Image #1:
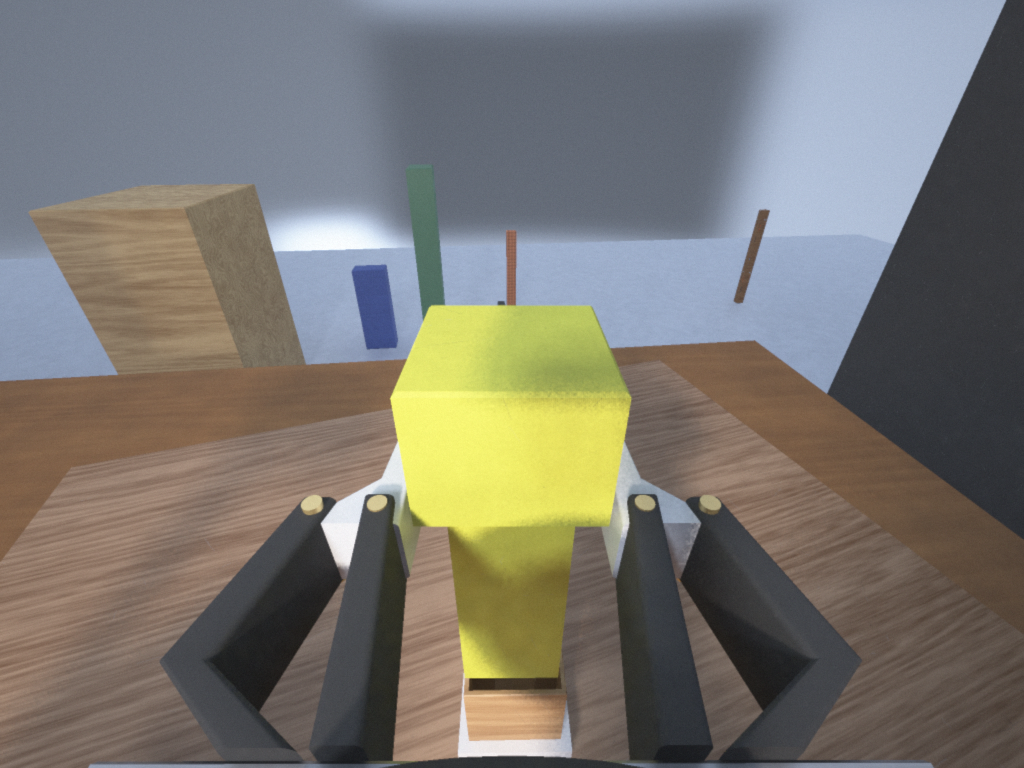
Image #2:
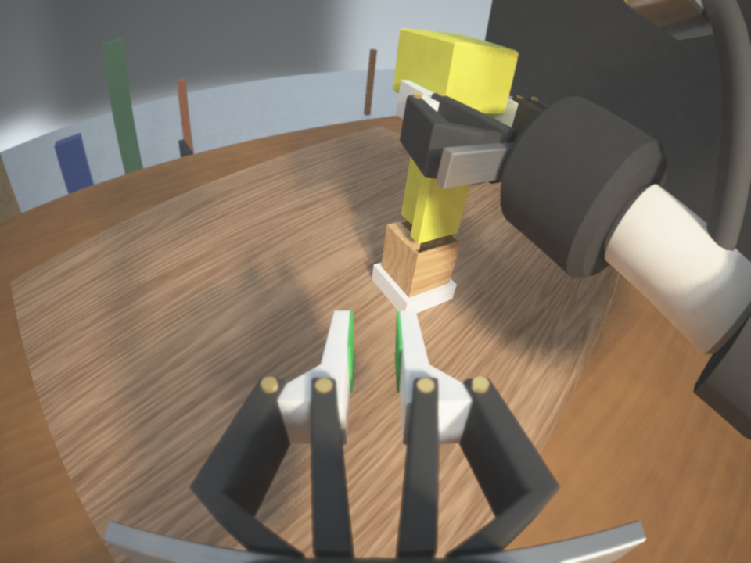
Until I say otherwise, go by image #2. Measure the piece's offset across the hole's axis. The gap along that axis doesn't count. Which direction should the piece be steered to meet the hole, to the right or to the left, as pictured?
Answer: It should be steered to the right.
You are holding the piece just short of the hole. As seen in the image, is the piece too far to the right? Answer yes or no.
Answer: No
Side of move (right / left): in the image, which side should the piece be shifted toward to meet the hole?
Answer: Right
